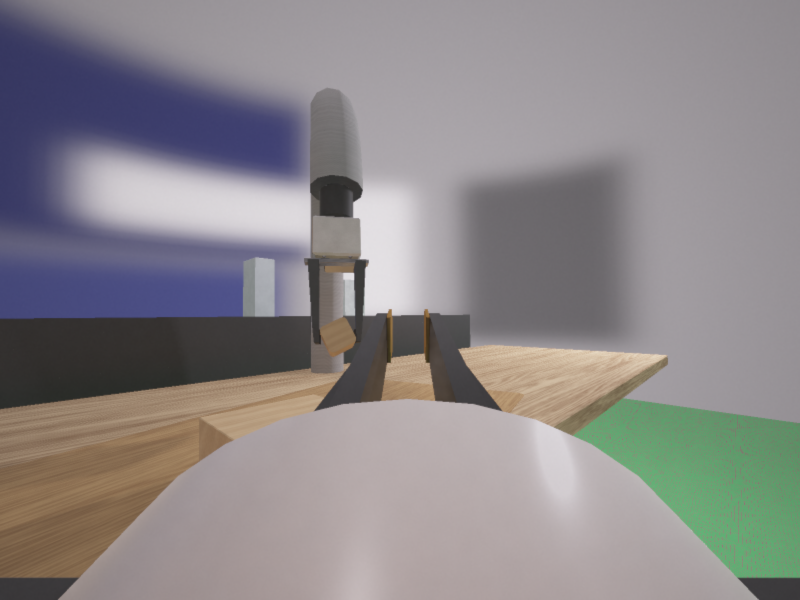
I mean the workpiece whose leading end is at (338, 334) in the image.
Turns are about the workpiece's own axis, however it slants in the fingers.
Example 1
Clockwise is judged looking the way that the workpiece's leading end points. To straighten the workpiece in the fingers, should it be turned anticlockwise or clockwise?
anticlockwise
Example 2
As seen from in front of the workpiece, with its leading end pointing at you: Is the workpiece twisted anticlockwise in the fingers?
yes
